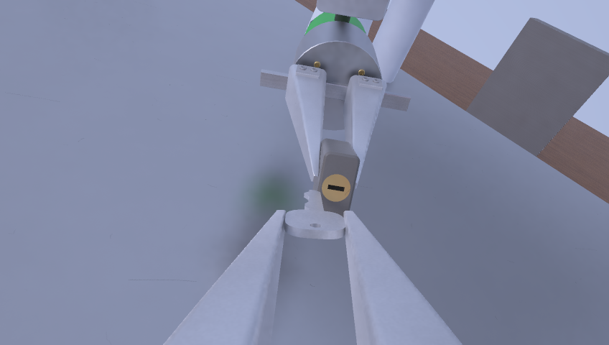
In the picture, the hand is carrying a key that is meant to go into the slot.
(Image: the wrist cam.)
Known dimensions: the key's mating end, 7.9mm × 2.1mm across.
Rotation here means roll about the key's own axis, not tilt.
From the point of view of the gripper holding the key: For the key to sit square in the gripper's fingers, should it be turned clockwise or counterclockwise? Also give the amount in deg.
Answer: 4° counterclockwise
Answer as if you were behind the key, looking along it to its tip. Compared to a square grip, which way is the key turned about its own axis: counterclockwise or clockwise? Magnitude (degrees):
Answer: 4° clockwise
